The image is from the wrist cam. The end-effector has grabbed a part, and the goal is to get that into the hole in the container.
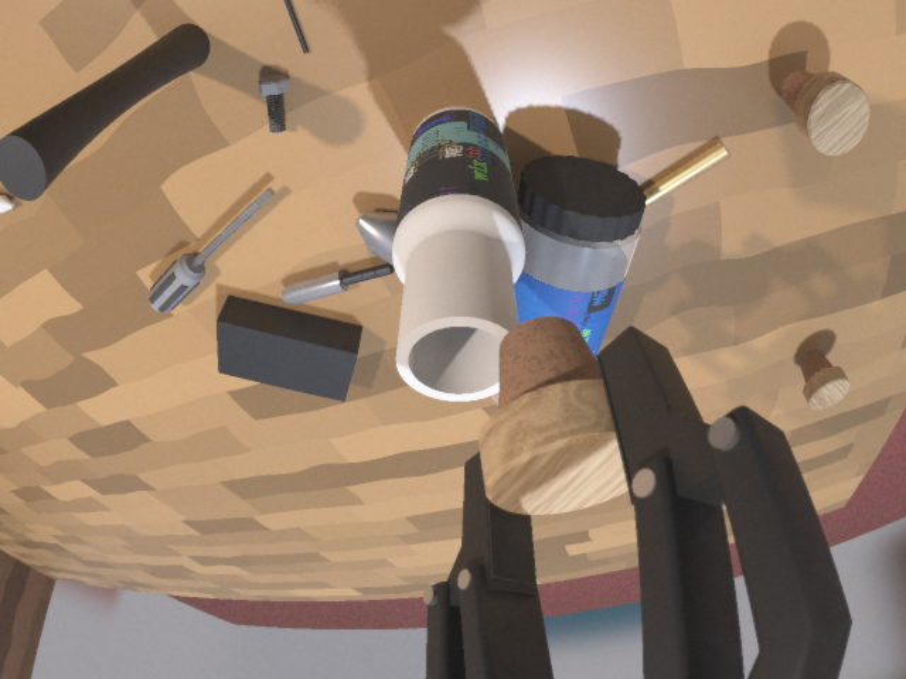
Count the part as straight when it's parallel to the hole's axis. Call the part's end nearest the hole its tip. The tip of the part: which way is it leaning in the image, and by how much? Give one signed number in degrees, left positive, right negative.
5°
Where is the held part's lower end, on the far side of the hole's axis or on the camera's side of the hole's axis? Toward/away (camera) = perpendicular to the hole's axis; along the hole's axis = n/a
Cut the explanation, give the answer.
Camera's side
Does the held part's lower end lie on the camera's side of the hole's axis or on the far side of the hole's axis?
Camera's side
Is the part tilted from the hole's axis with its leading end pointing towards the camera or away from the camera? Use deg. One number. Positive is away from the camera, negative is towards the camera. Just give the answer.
-4
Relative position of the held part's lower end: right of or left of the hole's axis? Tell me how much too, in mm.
Right, 21.3 mm
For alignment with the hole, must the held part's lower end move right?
No
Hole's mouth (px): (459, 362)
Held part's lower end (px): (540, 345)
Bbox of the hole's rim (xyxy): [408, 326, 510, 394]
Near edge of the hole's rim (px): (453, 326)
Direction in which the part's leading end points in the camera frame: [-0.09, -0.75, 0.65]
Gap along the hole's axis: 2.2 mm
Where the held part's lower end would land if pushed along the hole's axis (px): (539, 338)
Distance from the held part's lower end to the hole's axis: 22.4 mm
